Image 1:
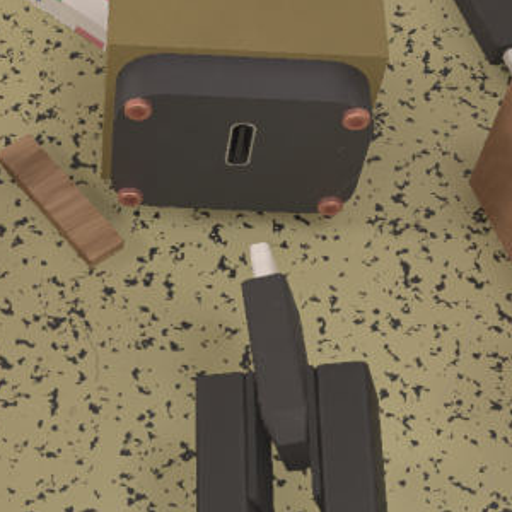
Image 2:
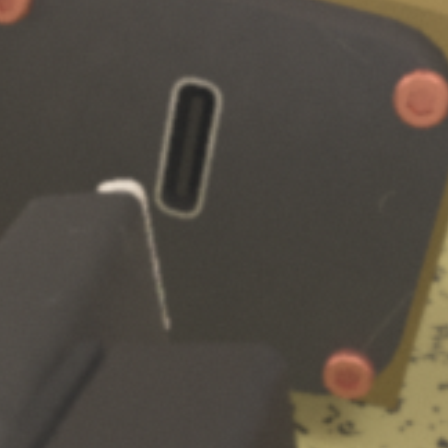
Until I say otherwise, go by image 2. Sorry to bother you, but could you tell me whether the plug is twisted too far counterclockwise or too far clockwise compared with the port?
Counterclockwise

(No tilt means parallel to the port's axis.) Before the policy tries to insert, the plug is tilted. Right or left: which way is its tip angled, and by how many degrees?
Left, 6.1 degrees

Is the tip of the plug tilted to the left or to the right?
The tip is tilted to the left.

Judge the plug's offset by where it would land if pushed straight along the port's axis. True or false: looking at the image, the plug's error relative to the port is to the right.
True

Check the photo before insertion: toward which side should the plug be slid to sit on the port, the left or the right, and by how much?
The left, 4.9 mm

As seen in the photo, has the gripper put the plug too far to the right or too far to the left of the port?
It has put it too far to the right.
